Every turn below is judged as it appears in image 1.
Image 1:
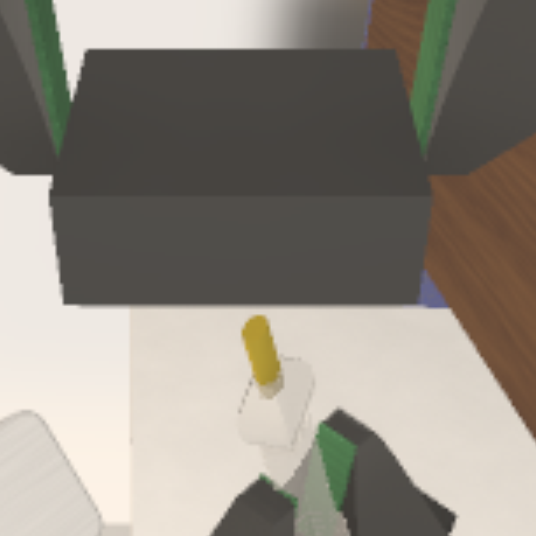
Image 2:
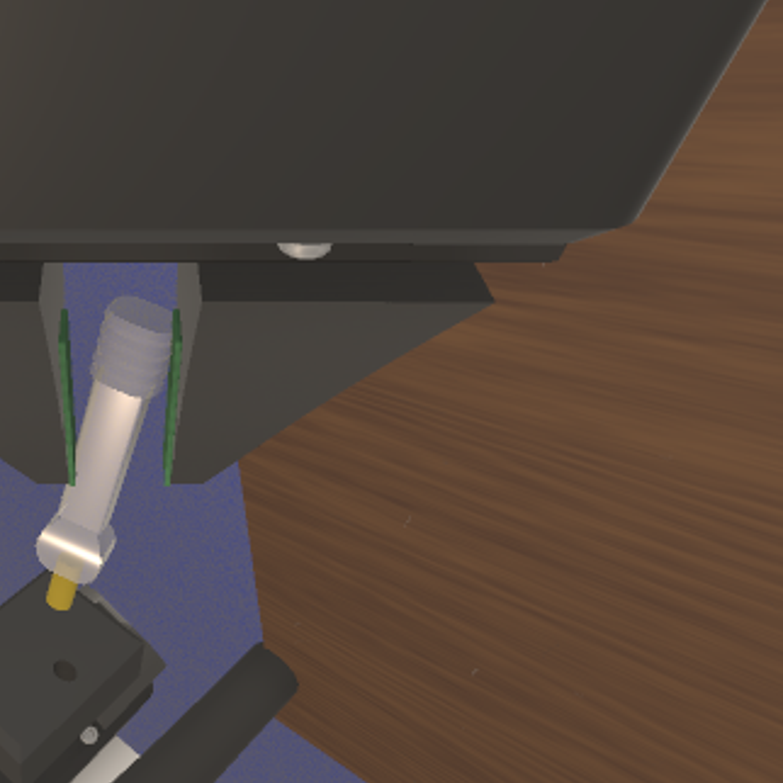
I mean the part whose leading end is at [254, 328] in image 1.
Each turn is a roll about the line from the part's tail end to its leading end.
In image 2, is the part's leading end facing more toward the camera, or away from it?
away
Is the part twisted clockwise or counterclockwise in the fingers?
counterclockwise
